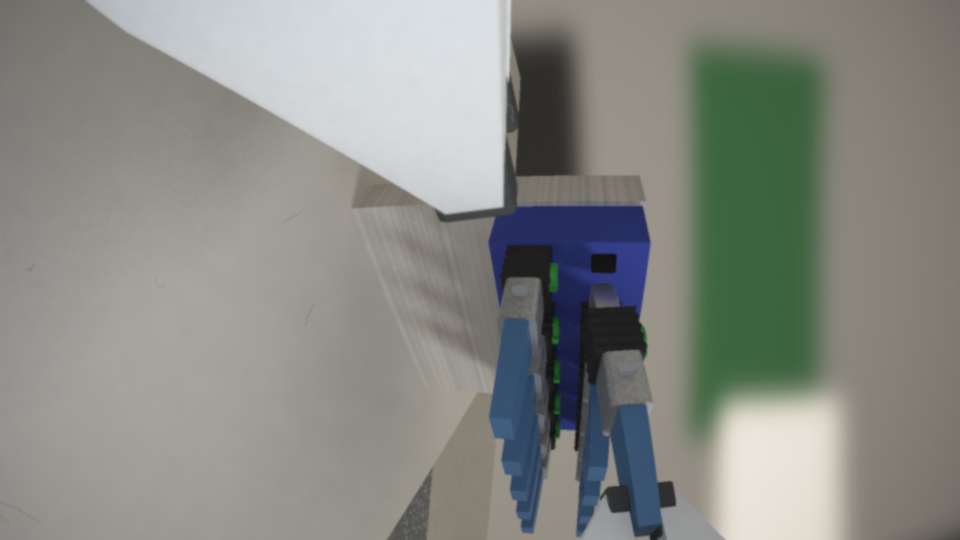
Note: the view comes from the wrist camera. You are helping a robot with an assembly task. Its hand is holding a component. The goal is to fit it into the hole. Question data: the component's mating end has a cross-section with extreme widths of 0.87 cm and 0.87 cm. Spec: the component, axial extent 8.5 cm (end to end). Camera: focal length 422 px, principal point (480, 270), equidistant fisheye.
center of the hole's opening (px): (603, 263)
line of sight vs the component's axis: 45°
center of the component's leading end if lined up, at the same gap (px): (604, 278)
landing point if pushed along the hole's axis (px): (599, 273)
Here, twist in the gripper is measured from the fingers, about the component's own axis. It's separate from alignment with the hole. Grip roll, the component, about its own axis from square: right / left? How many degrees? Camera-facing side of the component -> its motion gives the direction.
4° left
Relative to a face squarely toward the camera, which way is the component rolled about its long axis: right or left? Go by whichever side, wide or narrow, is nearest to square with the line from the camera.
right
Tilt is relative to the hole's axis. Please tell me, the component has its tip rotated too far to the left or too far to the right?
Too far to the left.
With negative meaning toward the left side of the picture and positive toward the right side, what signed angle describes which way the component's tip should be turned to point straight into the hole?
+8°
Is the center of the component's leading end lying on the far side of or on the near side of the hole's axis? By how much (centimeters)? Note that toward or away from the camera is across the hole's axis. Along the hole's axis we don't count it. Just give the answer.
0.5 cm to the far side
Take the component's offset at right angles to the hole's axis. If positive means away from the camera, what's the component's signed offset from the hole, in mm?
+5 mm
